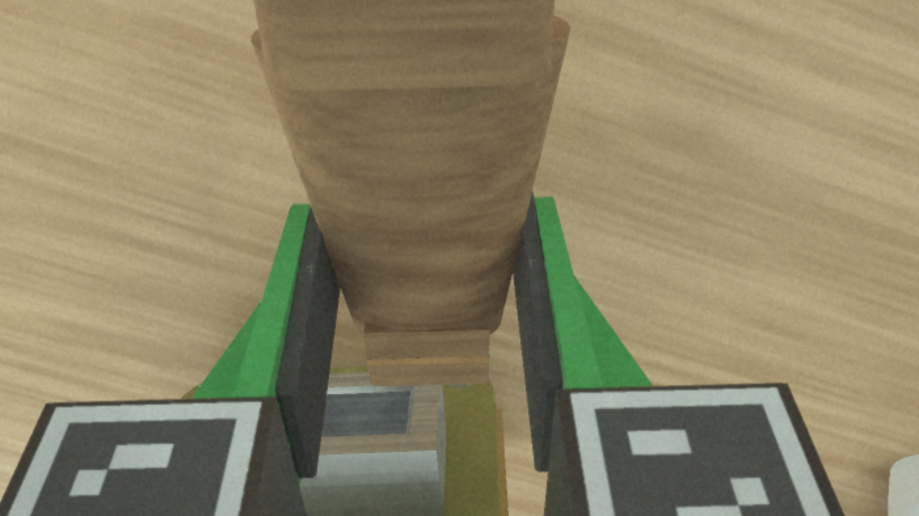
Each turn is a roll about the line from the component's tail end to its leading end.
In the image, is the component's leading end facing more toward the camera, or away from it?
away
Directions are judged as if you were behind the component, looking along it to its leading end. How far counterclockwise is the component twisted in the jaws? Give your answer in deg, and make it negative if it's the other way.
0.0
